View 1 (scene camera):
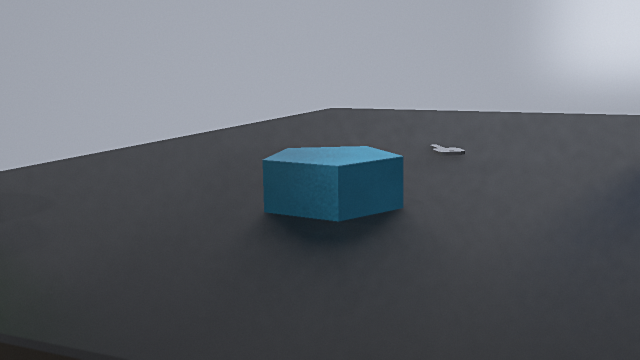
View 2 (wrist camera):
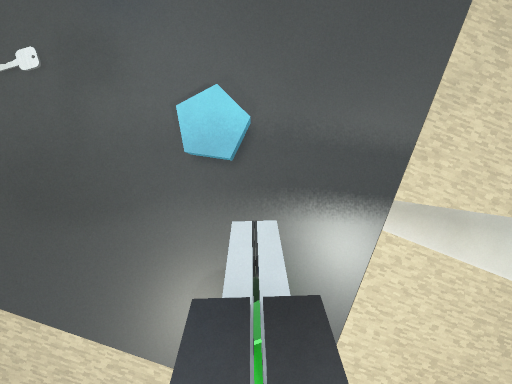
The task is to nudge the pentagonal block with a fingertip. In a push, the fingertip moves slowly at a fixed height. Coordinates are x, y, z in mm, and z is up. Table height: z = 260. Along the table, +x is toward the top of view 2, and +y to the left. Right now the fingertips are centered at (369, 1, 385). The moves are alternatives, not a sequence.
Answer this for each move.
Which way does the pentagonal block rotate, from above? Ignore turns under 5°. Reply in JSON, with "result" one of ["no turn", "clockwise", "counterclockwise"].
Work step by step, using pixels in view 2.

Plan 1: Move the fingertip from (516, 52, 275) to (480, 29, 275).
Center of mass: (213, 126)
Path: (205, 71) to (227, 106)
Looking along the push, its line passes 24 mm left of the center of mass.
Pushing on the left turns it clockwise.
Answer: {"result": "clockwise"}

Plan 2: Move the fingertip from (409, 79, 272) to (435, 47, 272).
Center of mass: (213, 126)
Path: (182, 173) to (211, 149)
Looking along the push, its line passes 17 mm right of the center of mass.
Pushing on the right turns it counterclockwise.
Answer: {"result": "counterclockwise"}

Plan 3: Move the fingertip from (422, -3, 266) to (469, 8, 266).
Center of mass: (213, 126)
Path: (257, 161) to (247, 118)
Looking along the push, its line passes 37 mm right of the center of mass.
Pushing on the right turns it counterclockwise.
Answer: {"result": "counterclockwise"}

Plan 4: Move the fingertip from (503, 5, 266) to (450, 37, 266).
Center of mass: (213, 126)
Path: (250, 87) to (221, 136)
Looking along the push, its line passes 11 mm left of the center of mass.
Pushing on the left turns it clockwise.
Answer: {"result": "clockwise"}

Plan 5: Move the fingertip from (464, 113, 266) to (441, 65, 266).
Center of mass: (213, 126)
Path: (151, 122) to (195, 144)
Looking along the push, its line passes 26 mm right of the center of mass.
Pushing on the right turns it counterclockwise.
Answer: {"result": "counterclockwise"}

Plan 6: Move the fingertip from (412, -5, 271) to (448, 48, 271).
Center of mass: (213, 126)
Path: (259, 169) to (209, 136)
Looking along the push, its line passes 12 mm left of the center of mass.
Pushing on the left turns it clockwise.
Answer: {"result": "clockwise"}

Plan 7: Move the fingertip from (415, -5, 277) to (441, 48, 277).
Center of mass: (213, 126)
Path: (259, 167) to (208, 142)
Looking along the push, its line passes 18 mm left of the center of mass.
Pushing on the left turns it clockwise.
Answer: {"result": "clockwise"}

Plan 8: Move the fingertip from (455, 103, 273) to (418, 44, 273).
Center of mass: (213, 126)
Path: (158, 129) to (214, 164)
Looking along the push, its line passes 34 mm right of the center of mass.
Pushing on the right turns it counterclockwise.
Answer: {"result": "counterclockwise"}
